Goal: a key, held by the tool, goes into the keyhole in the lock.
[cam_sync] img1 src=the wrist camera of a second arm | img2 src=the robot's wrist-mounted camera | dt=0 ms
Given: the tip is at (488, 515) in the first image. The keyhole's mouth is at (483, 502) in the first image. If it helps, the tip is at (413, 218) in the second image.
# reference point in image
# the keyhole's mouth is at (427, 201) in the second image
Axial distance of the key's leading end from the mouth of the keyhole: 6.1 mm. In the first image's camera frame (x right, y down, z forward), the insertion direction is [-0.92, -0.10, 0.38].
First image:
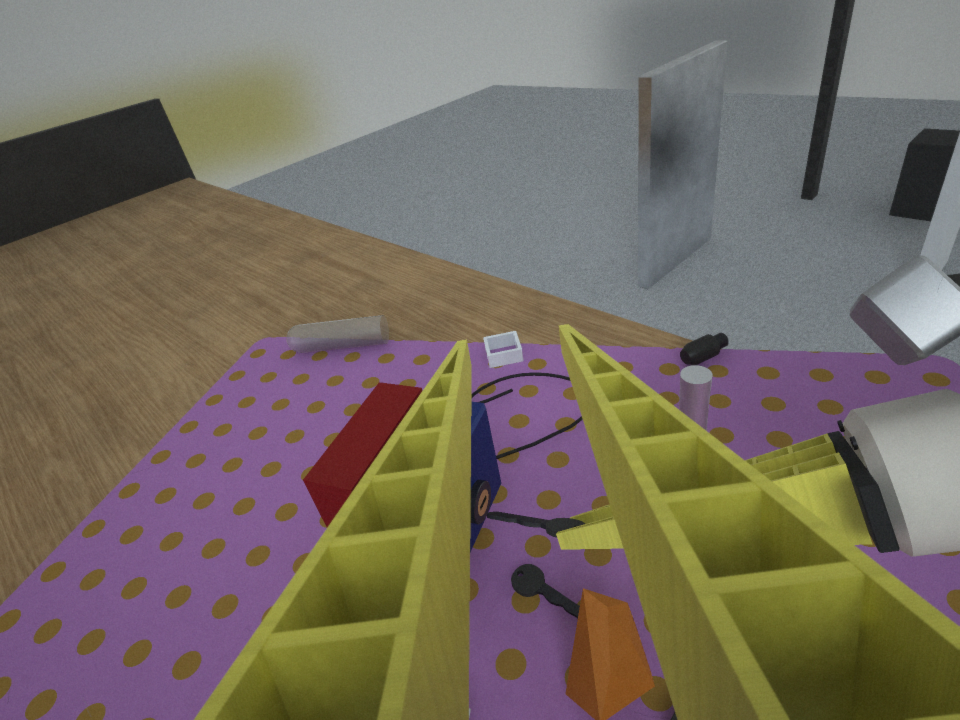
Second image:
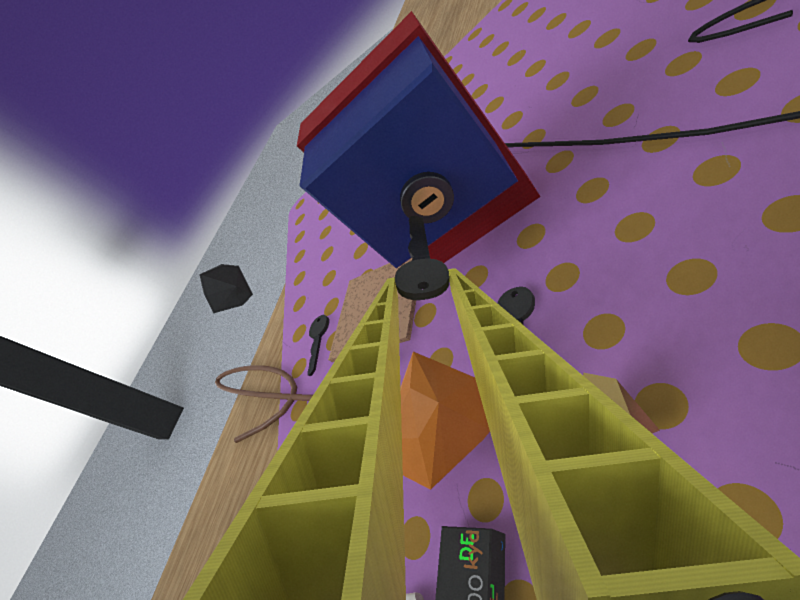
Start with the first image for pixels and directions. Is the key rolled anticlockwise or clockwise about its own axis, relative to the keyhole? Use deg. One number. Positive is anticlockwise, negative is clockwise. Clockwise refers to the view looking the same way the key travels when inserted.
-32
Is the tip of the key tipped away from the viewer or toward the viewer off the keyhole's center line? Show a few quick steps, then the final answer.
If it were straight, the key would be seen about 71° from end-on
It's seen about 67° from end-on
Its rear end leans 71 - 67 = 4° toward the viewer, so its tip points away from the viewer
Answer: Away
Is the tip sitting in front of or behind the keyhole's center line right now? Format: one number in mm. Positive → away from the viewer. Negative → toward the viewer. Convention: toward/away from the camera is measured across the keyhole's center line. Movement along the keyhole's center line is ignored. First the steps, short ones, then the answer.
The first image: tip at (488, 515), keyhole at (483, 502)
The second image: tip at (413, 218), keyhole at (427, 201)
Let g be the gap along the axis, d the offset away from the first image's camera, and s the offset downward in the first image
s ≈ 5.7 mm
In the first image it looks 3.7 mm out along the axis: 0.94 g + 0.34 d = 3.7
In the second image it looks -7.8 mm across the axis (right is positive): 0.87 d - 0.5 s = -7.8
Solving: g = 6.0 mm, d = -5.7 mm
Answer: -5.7
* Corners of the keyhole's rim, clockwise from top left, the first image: (485, 494), (486, 498), (480, 510), (479, 507)
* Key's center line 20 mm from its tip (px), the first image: (524, 521)
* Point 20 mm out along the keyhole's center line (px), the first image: (518, 509)
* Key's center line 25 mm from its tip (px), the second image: (418, 251)
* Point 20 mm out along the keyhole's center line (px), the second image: (434, 227)
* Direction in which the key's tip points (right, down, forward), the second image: [-0.05, -0.65, 0.75]
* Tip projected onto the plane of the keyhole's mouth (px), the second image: (411, 210)
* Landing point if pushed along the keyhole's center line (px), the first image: (477, 512)
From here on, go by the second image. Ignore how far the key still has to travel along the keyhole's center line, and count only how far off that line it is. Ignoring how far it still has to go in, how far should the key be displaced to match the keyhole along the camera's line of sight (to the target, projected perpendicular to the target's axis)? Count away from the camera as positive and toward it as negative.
-2.4 mm
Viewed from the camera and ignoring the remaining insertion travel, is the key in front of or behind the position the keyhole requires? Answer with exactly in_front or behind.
behind
